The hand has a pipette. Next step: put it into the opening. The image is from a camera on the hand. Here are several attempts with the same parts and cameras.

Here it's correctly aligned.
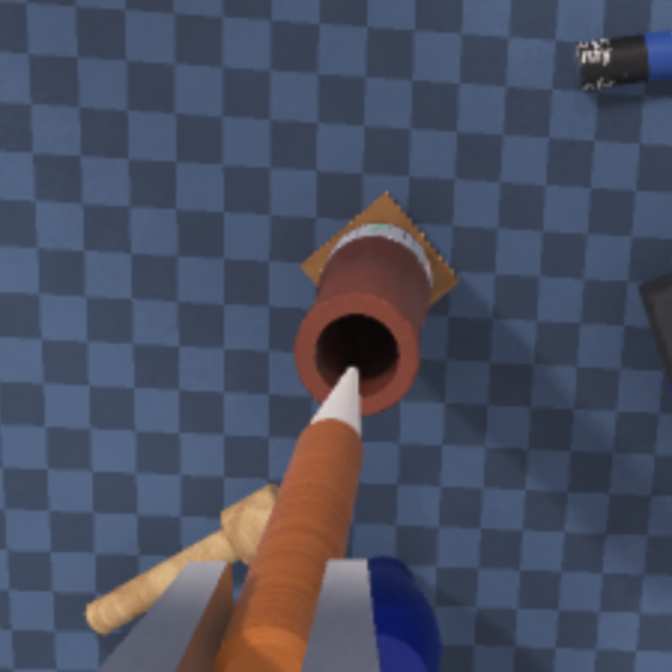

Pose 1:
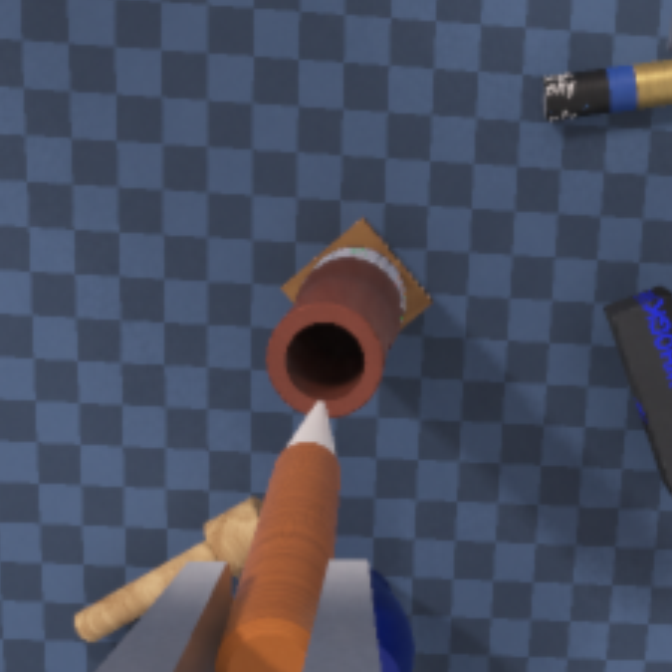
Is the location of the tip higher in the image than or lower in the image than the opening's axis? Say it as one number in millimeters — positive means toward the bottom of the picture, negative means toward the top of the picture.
2.5

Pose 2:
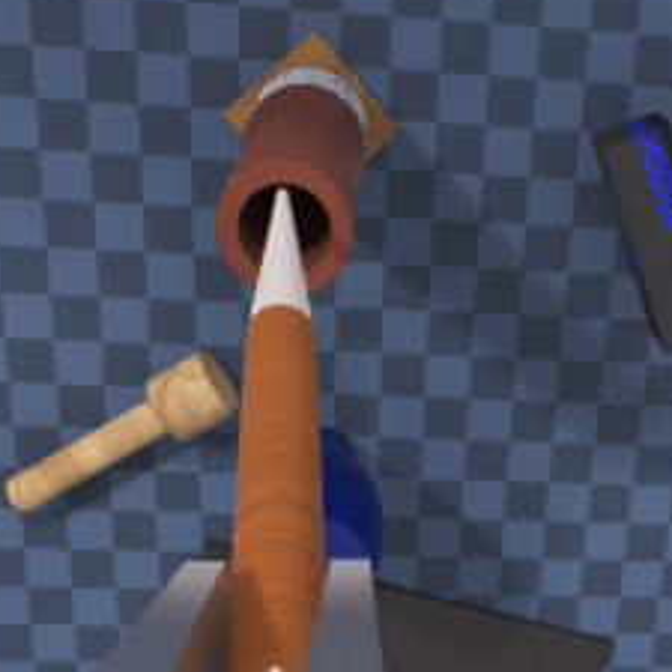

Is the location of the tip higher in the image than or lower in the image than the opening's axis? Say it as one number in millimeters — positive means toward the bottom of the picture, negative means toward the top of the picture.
-5.6

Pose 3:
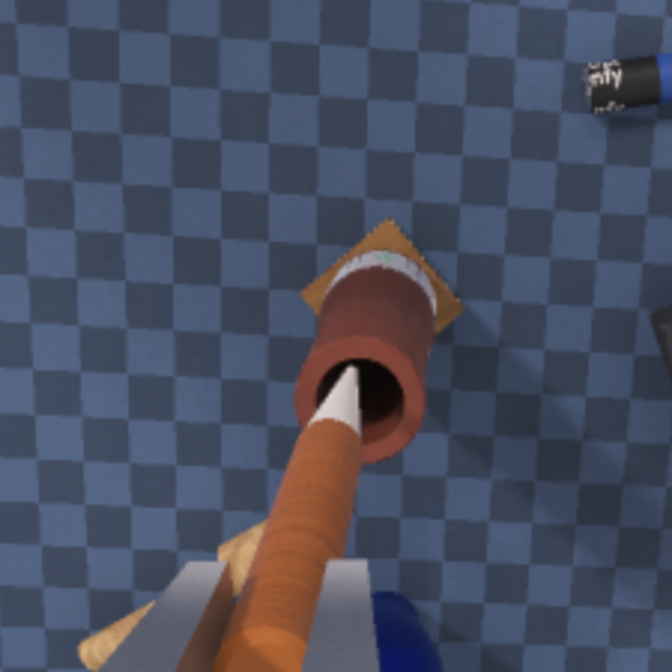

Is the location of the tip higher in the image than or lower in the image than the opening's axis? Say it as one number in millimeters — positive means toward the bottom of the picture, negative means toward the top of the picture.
-4.9

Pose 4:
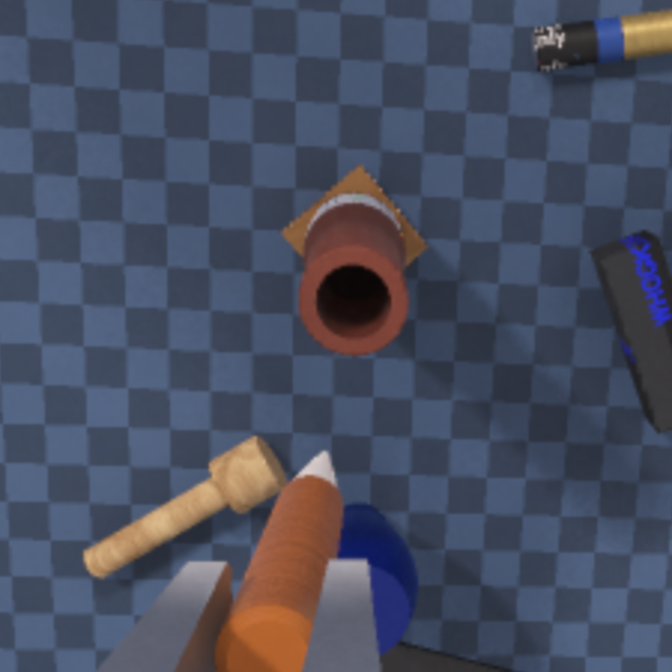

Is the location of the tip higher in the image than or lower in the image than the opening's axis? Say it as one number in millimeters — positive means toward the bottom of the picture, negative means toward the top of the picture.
17.1
